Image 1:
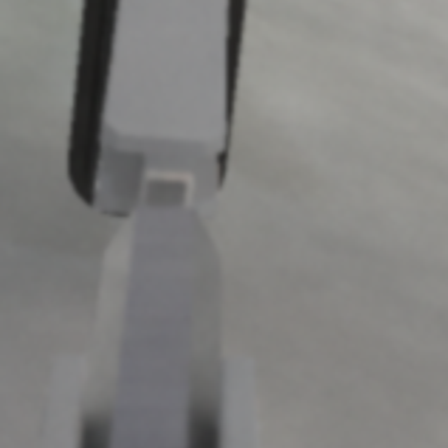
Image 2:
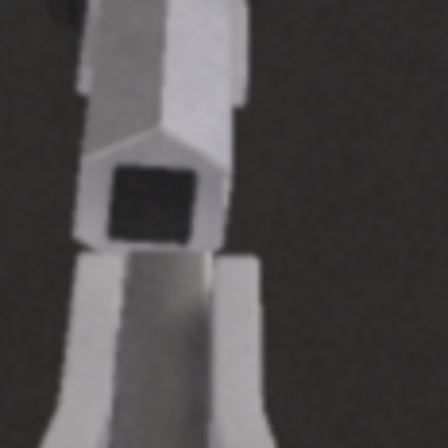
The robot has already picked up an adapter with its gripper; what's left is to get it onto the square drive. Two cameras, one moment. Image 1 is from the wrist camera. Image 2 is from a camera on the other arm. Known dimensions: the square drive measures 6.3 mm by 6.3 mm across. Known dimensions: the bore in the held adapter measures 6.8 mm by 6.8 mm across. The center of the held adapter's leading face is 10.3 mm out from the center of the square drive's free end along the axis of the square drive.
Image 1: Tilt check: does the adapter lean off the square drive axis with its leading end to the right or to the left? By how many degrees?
Right, 0.4 deg

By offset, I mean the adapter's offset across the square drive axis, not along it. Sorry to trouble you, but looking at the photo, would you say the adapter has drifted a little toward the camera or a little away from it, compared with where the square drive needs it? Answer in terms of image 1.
away

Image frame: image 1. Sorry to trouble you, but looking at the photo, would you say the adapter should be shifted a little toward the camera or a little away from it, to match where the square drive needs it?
toward
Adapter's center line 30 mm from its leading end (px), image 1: (152, 406)

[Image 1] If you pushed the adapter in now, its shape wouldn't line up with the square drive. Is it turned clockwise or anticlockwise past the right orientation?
It's turned anticlockwise past it.
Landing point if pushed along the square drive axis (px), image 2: (147, 281)
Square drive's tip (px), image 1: (165, 198)
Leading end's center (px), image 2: (152, 205)
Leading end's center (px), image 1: (162, 251)
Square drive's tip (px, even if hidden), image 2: (167, 282)
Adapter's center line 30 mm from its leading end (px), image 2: (162, 29)
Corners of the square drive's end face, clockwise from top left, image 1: (146, 176), (189, 180), (184, 219), (142, 216)
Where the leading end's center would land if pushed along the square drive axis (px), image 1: (165, 209)

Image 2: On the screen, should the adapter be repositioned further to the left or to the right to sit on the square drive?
It should be repositioned further to the right.
